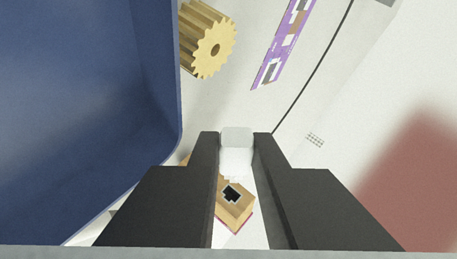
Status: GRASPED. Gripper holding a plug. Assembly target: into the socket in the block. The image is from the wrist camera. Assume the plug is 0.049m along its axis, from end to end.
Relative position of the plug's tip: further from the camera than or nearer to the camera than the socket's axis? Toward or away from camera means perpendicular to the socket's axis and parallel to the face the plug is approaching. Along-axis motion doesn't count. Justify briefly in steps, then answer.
Tip at (233, 174), socket at (231, 193)
Gap along the axis ≈ 29.6 mm
Pushed straight in, it lands at (232, 190)
Its miss has a component of 3.7 px further from the camera
Scale that way ≈ 1.37 px/mm
Offset = 3.7 / 1.37 = 2.7 mm
Final answer: further
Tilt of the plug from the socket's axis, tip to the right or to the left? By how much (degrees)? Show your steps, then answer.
Tip at (233, 174)
30 mm back along its center line: (235, 154)
If it were straight, that would be at (234, 153)
The difference has a component of 0.6 px to the right
At about 1.89 px/mm, that's 0.6 / 1.89 = 0.3 mm
Its back end leans asin(0.3 / 30) = 1° that way, so its tip points to the left
Final answer: left, 1°
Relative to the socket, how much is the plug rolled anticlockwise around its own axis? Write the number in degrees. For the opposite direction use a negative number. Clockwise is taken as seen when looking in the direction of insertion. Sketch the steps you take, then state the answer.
Across its tip, its midline runs from (224, 174) to (243, 174)
Matched to the socket, that would run from (226, 168) to (240, 180)
So it's rolled about 40° anticlockwise
Final answer: 40
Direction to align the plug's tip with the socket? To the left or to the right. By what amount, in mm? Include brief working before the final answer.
Tip at (233, 174), socket at (231, 193)
Gap along the axis ≈ 29.6 mm
Pushed straight in, it lands at (232, 190)
Its miss has a component of 1.0 px to the right
Scale that way ≈ 1.41 px/mm
Offset = 1.0 / 1.41 = 0.7 mm
Final answer: left, 0.7 mm
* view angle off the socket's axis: 18°
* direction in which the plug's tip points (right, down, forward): [-0.01, 0.50, 0.87]
